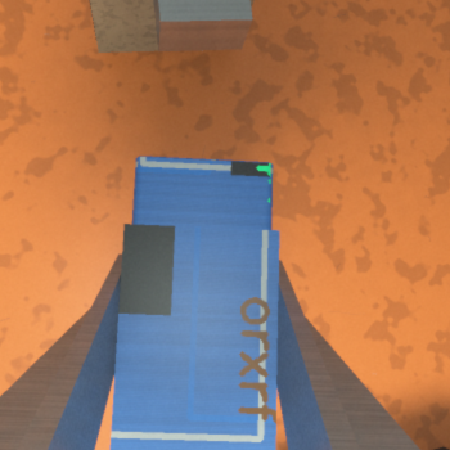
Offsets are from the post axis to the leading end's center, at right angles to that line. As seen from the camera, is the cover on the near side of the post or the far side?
far
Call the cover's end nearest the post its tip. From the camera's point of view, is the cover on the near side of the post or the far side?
The far side.
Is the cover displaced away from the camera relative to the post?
Yes
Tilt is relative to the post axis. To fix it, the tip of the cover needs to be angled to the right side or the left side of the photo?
It needs to be angled to the left side.
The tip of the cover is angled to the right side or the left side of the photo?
It is angled to the right side.
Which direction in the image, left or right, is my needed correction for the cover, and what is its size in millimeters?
Right, 3.4 mm
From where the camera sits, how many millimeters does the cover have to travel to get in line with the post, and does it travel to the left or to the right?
3.4 mm, to the right
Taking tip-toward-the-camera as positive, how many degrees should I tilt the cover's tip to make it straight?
1.8 degrees
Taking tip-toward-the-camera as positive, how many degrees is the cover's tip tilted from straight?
-1.8 degrees
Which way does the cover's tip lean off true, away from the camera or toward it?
Away
